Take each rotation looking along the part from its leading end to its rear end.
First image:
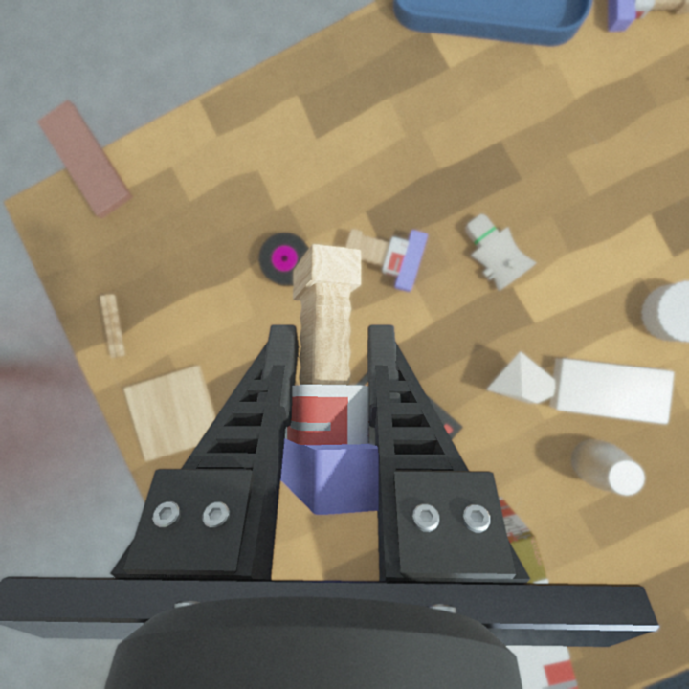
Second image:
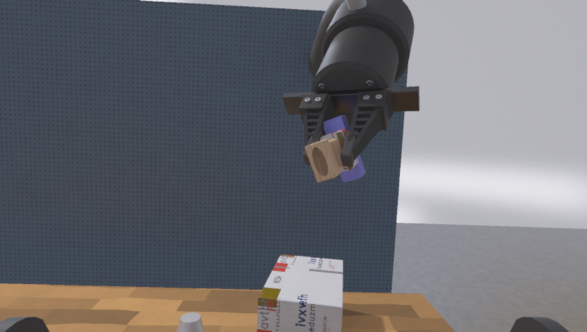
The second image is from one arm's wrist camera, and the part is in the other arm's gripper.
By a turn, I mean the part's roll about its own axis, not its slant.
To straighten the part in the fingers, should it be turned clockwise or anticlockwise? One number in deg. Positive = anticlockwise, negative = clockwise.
-19
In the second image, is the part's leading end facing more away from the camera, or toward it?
Toward
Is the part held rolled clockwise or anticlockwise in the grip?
Anticlockwise
